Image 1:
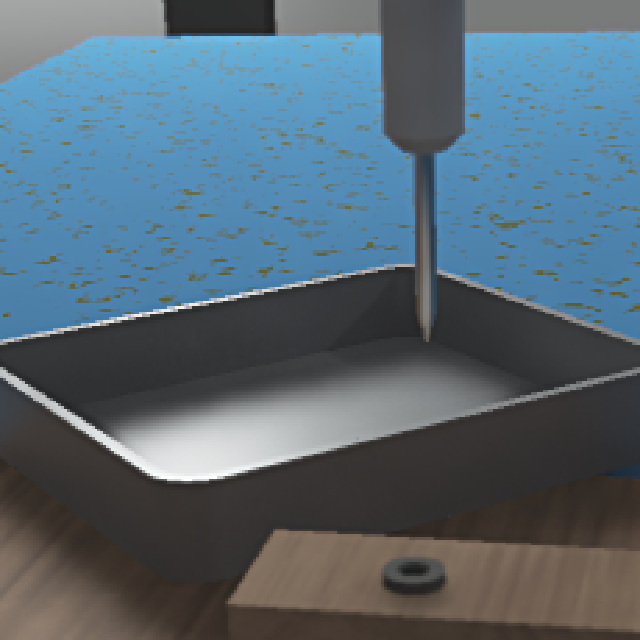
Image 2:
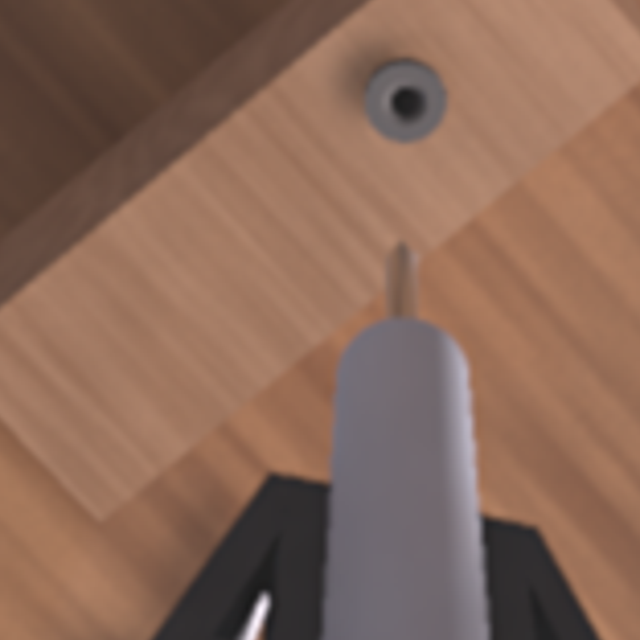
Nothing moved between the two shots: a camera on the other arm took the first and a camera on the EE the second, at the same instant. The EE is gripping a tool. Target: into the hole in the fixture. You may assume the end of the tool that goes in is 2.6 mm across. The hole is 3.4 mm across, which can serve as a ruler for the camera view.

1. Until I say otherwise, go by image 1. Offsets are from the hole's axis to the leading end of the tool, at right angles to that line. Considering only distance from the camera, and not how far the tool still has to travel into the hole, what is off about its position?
It is too far from the camera
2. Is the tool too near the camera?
No
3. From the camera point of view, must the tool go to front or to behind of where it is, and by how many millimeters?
To front, 1.0 mm
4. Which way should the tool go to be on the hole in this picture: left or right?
left
